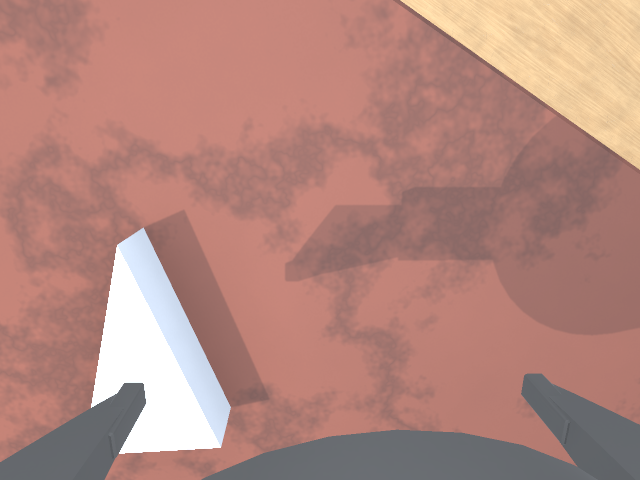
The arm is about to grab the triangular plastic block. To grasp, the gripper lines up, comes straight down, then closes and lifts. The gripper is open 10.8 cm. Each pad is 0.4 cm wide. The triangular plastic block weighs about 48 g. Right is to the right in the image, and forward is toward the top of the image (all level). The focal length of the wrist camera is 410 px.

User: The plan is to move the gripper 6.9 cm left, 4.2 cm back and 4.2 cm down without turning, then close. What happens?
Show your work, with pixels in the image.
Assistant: Open fingertips: [20, 420] and [291, 413]
Their height above the table: 1.4 cm
Way in: clear.
The fingers overlap it by 0.9 cm from their tips.
Width at the pads: 4.8 cm
Once gripped, the pads press on it about 15° from head-on.
Weight: about 48 g
Center of mass: [153, 371], 2.0 cm horizontally from the middle of where it's gripped
The pads can hold that.
Answer: It's held firmly, and lifts cleanly.

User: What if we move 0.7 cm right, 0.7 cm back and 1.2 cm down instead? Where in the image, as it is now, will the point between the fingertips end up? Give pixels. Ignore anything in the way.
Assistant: [357, 383]

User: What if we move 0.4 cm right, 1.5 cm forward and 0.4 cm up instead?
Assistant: [356, 348]

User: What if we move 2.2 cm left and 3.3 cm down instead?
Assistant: [268, 333]

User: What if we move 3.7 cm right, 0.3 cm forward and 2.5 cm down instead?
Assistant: [438, 332]

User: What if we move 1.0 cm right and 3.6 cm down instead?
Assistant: [355, 326]

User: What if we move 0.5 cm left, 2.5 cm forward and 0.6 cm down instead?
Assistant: [320, 297]
